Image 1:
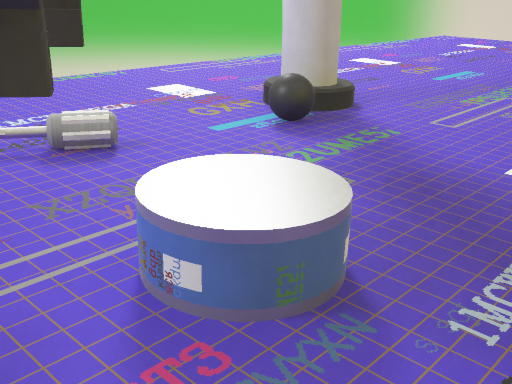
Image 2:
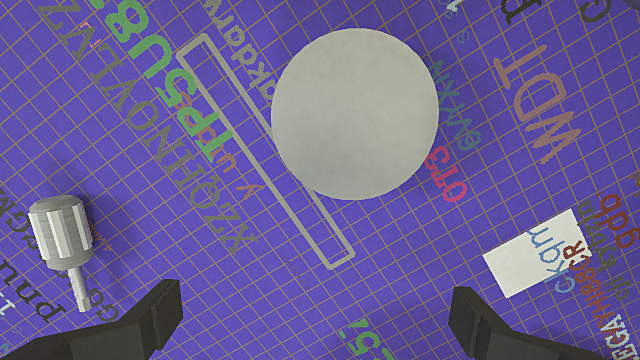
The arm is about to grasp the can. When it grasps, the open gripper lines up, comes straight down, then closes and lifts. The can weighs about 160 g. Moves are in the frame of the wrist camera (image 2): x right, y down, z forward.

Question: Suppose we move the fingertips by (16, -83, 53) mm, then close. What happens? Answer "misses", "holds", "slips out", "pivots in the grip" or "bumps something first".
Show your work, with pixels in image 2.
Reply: Open fingertips: (253, 122) and (435, 127)
Their height above the table: 8 mm
Way in: clear.
The fingers overlap it by 27 mm from their tips.
Width at the pads: 84 mm
Once gripped, the pads press on it head-on.
Weight: about 160 g
Center of mass: (350, 119), 3 mm horizontally from the middle of where it's gripped
The pads can hold that.
Answer: holds

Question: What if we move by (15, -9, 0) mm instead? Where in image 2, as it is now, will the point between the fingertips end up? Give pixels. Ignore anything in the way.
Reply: (352, 280)
